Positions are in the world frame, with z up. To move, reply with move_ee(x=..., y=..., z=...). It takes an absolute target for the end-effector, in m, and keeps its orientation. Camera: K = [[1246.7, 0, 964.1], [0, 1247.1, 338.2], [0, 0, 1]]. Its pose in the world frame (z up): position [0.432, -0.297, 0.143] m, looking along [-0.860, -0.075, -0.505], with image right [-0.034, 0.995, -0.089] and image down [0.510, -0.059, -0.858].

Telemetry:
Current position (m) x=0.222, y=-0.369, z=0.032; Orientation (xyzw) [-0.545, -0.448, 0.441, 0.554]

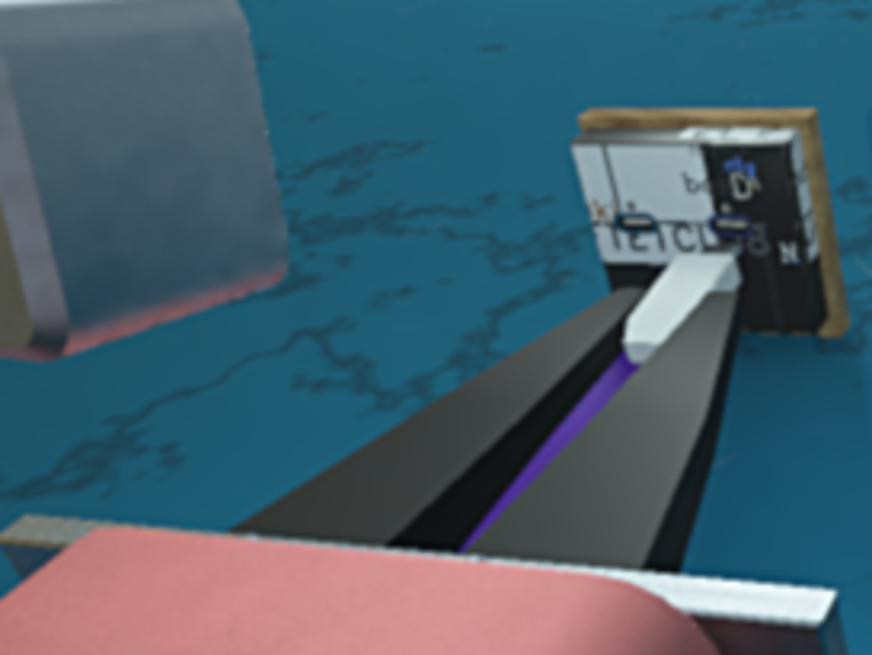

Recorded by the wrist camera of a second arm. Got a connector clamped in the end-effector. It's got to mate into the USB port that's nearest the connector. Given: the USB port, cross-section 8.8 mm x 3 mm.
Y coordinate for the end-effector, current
-0.369 m

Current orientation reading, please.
[-0.545, -0.448, 0.441, 0.554]
